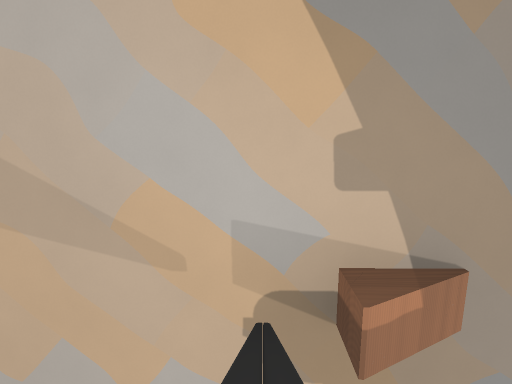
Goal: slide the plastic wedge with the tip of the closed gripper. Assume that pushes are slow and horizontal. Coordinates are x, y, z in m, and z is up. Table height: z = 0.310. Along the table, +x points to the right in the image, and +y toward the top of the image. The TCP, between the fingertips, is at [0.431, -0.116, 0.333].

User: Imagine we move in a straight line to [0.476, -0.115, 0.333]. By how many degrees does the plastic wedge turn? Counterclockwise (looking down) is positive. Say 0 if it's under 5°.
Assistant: 0
